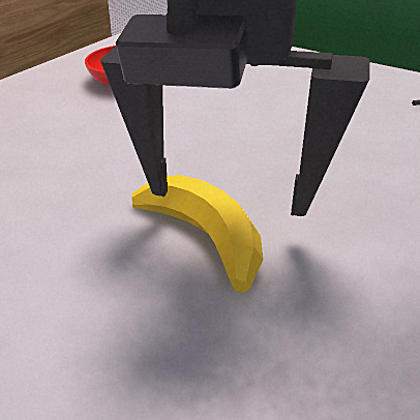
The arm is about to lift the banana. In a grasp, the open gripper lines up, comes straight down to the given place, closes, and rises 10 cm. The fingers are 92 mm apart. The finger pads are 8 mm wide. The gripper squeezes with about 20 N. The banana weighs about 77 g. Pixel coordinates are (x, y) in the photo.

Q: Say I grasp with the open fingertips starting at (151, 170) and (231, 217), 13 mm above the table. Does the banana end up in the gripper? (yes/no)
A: no
